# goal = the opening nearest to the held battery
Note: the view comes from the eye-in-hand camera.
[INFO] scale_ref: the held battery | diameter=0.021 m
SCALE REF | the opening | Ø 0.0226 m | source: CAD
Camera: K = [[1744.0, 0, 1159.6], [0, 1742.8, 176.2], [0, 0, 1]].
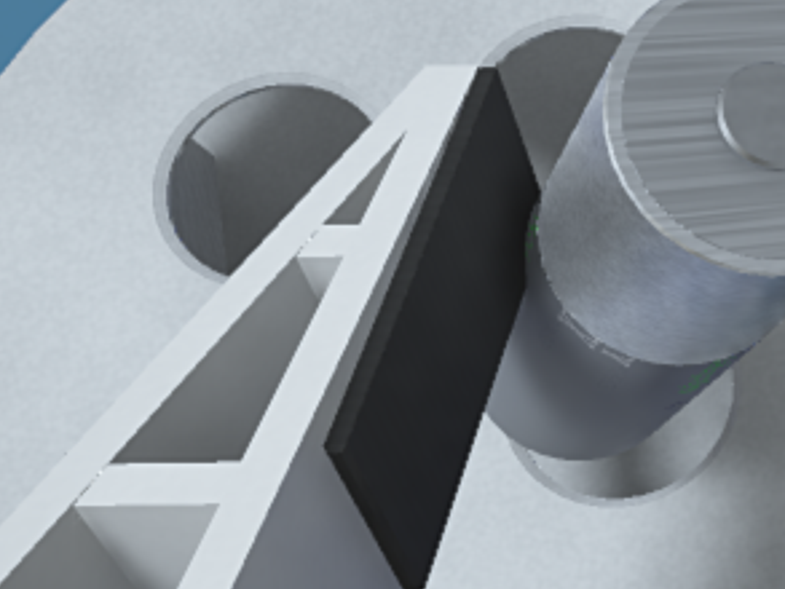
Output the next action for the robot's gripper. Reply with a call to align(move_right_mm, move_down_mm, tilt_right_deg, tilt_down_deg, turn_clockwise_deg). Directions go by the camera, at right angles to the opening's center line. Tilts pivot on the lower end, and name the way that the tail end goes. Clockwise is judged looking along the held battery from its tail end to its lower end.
align(2.0, 1.0, -22, 1, 0)
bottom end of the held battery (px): x=580, y=355
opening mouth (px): x=622, y=389
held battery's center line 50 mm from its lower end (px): x=698, y=208
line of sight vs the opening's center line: 17 degrees
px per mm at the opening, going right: 9.8
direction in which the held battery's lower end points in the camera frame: [-0.45, 0.31, 0.84]
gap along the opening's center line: 10.9 mm
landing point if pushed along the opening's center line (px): x=603, y=379
